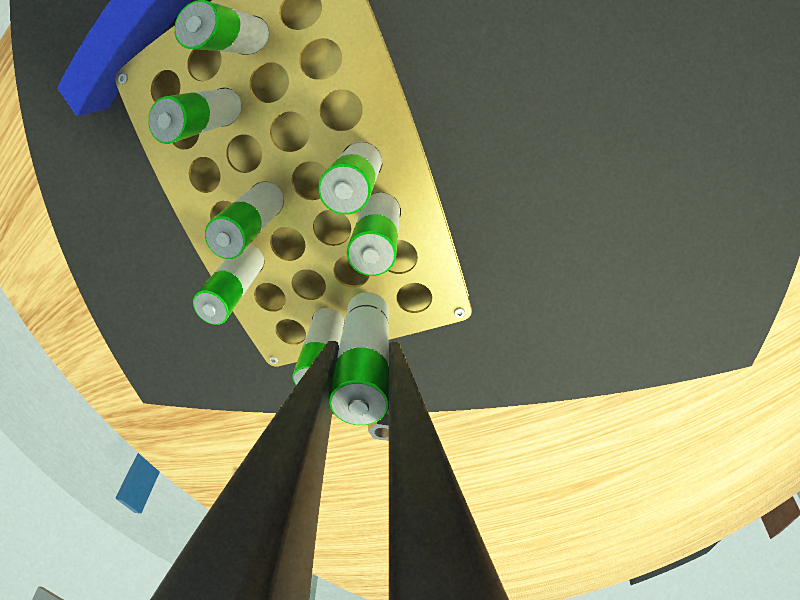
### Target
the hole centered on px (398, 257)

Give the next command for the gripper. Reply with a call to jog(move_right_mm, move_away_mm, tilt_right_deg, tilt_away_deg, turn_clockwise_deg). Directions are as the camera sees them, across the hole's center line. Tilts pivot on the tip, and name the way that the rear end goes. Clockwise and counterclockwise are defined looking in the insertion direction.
jog(8.8, -9.4, -2, 8, 0)
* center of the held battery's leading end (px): [367, 310]
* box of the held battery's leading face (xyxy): [347, 291, 388, 328]
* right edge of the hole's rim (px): [417, 259]
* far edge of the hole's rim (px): [396, 273]
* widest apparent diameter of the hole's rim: 38 px
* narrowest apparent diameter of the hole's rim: 34 px
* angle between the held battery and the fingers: 1°
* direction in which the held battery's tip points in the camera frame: [-0.03, -0.42, 0.91]
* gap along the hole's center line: 25.6 mm
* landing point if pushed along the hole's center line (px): [374, 275]
